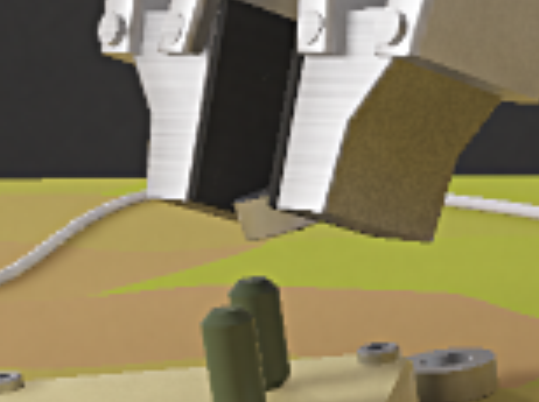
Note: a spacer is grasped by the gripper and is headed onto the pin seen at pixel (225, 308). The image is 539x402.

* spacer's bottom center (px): (299, 224)
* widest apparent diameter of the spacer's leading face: 113 px
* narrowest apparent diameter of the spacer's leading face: 11 px
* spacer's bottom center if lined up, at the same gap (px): (215, 244)
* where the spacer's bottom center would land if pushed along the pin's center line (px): (308, 287)
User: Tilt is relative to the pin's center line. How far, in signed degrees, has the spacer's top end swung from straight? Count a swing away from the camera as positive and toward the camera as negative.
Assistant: +4°
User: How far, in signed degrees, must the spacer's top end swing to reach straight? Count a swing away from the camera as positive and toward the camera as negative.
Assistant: -4°
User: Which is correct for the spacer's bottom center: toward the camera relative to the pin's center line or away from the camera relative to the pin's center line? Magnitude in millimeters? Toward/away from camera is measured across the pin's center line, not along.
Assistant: Unclear from this view: somewhere between 3.0 mm away and 14.0 mm away. A closer look or another angle would help.
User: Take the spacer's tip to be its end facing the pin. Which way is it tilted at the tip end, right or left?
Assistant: right
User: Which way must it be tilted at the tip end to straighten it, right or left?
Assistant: left
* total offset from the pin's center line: 14.3 mm
